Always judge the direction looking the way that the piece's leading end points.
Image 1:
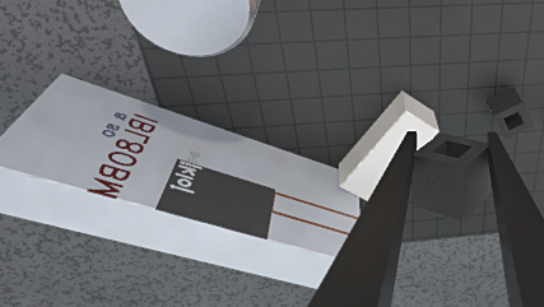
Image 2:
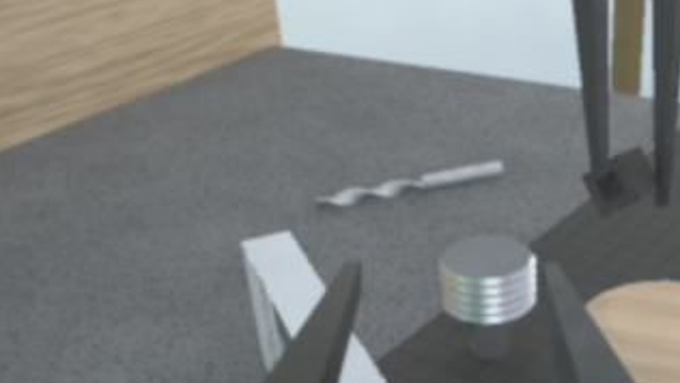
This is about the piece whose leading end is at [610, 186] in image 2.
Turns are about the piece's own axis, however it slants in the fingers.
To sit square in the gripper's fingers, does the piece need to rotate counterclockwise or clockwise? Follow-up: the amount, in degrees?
Counterclockwise, 29 degrees
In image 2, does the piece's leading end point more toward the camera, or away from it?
Toward
